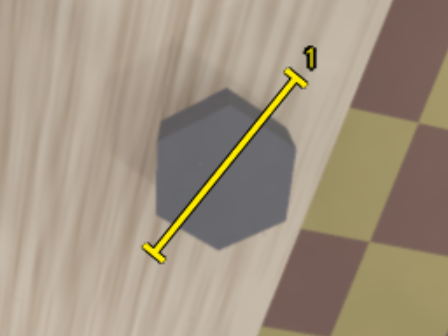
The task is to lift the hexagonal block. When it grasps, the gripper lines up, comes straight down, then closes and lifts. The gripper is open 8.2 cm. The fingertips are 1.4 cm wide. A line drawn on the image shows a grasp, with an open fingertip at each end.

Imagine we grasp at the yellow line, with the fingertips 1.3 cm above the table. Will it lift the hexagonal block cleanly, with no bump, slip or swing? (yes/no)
yes
